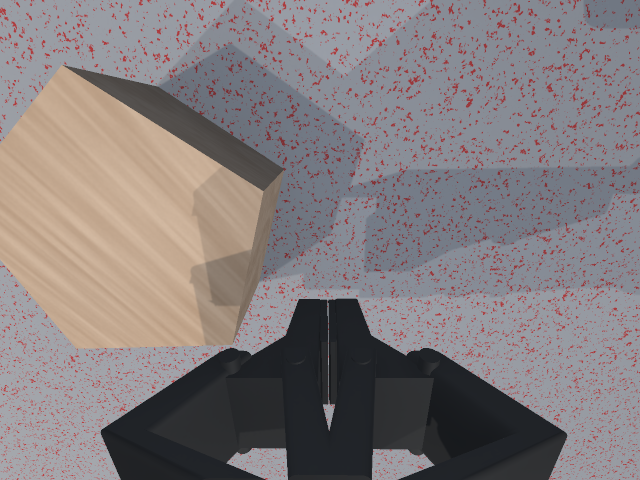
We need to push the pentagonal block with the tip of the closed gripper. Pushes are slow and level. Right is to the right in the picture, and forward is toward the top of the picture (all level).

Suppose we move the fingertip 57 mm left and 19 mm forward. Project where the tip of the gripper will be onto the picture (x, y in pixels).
(143, 276)

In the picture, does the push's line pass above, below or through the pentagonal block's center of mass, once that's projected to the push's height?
Below it

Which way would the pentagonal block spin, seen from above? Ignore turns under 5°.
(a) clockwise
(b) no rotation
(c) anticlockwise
a

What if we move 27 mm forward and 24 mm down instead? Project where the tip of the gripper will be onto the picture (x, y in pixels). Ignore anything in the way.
(328, 228)

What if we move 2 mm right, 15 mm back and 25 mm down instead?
(331, 317)

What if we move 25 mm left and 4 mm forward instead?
(253, 318)

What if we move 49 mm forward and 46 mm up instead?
(334, 243)

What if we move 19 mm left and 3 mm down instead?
(271, 323)
